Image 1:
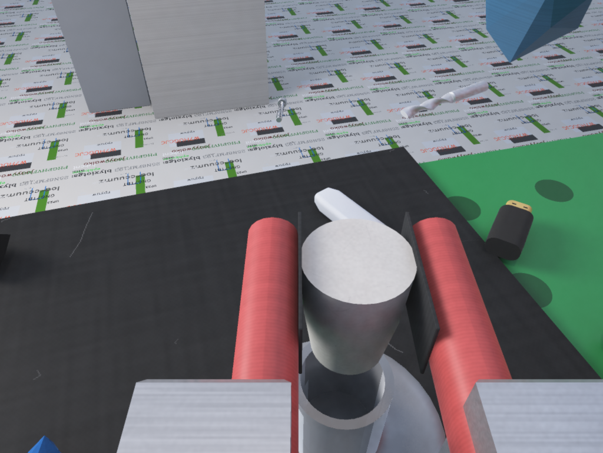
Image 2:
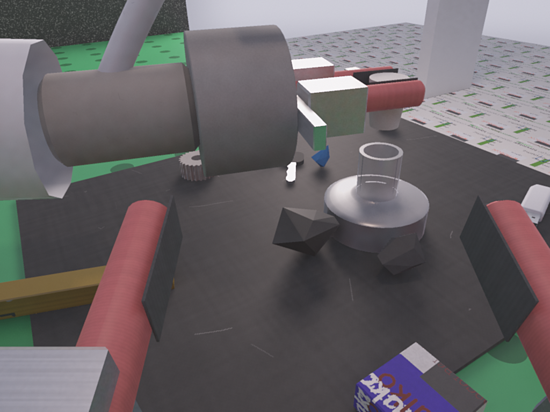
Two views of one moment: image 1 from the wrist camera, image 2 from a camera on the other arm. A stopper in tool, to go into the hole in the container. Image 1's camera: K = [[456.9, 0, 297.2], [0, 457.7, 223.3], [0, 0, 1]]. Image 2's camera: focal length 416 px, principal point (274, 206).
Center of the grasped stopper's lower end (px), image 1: (347, 341)
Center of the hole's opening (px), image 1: (342, 377)
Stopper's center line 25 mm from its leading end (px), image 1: (356, 267)
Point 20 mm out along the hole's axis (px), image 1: (348, 332)
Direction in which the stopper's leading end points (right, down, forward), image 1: [0.00, 0.73, 0.68]
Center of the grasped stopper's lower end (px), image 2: (383, 125)
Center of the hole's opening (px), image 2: (381, 150)
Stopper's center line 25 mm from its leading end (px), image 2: (388, 82)
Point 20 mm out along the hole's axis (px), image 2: (384, 119)
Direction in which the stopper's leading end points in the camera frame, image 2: [0.03, 0.85, 0.53]
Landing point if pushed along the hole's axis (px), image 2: (380, 150)
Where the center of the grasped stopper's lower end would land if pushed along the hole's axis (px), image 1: (342, 378)
